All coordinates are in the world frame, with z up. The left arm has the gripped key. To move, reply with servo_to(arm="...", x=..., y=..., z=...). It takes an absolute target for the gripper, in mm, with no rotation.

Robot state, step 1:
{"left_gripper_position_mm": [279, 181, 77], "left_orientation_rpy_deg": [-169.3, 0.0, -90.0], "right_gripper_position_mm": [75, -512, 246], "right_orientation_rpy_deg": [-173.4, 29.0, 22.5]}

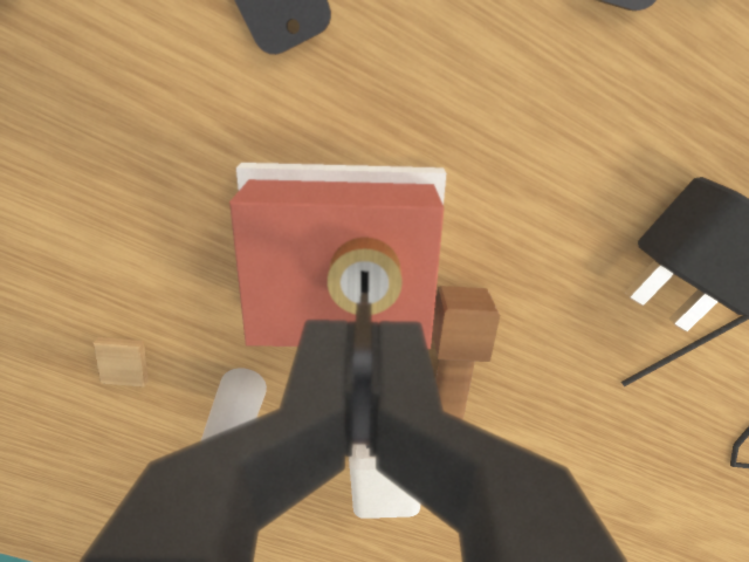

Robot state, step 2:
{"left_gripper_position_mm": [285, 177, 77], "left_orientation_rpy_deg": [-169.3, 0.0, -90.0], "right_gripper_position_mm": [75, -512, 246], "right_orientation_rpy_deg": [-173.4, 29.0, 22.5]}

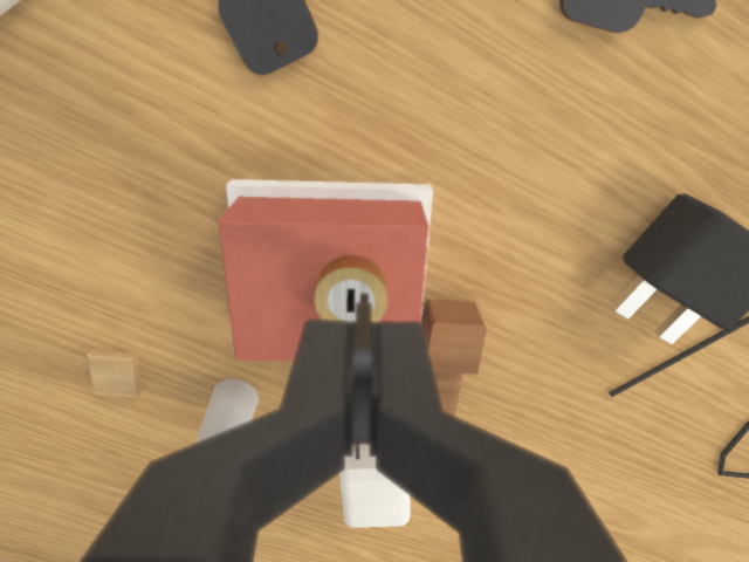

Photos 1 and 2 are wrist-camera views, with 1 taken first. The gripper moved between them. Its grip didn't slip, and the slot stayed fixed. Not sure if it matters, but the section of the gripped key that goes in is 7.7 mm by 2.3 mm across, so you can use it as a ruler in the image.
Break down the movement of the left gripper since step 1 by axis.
[6, -4, 0]

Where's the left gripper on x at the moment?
285
